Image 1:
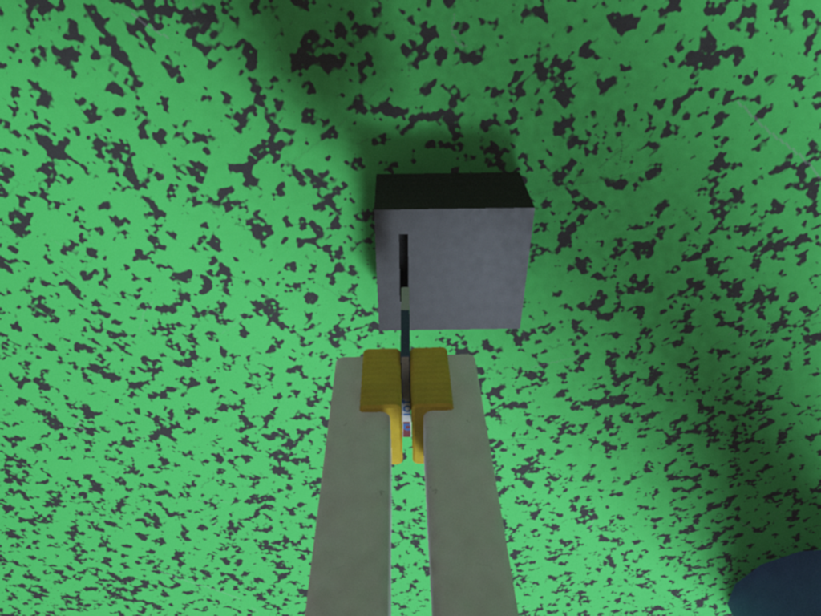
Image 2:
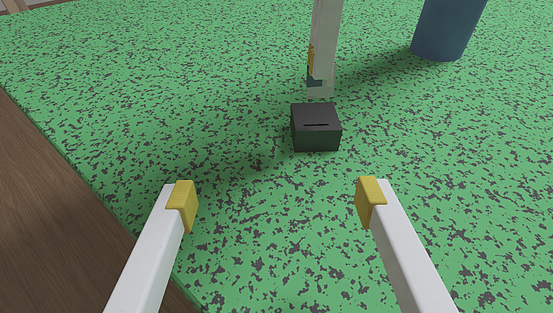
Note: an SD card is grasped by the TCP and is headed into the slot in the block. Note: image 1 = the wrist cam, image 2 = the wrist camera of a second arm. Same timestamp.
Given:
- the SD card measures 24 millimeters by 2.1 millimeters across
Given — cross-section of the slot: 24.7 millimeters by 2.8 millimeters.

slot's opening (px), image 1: [403, 269]
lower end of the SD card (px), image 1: [406, 325]
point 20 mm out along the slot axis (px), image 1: [404, 304]
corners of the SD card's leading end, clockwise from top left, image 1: [401, 287], [409, 286], [410, 360], [403, 360]
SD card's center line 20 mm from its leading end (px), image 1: [406, 368]
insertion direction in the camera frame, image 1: [-0.01, -0.57, 0.82]
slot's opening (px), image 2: [316, 124]
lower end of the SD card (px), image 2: [319, 97]
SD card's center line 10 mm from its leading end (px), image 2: [320, 87]
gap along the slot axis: 30 mm
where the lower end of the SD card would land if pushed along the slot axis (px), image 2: [316, 124]
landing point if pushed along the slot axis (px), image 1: [404, 268]
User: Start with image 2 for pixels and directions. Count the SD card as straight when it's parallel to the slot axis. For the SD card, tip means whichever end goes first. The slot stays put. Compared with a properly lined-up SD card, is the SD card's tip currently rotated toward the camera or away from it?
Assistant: The tip is rotated 2° away from the camera.
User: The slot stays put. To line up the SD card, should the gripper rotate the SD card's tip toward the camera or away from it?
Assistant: Rotate the tip 2° toward the camera.
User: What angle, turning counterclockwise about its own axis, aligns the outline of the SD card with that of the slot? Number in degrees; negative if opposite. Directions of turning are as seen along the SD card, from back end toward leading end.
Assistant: -1
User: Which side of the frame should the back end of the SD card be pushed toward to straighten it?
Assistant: Right
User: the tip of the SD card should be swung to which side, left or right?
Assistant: left
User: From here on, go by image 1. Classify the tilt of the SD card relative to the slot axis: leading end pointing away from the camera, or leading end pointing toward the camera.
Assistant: away
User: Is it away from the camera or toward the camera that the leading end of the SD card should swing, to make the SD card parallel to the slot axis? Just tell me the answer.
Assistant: toward
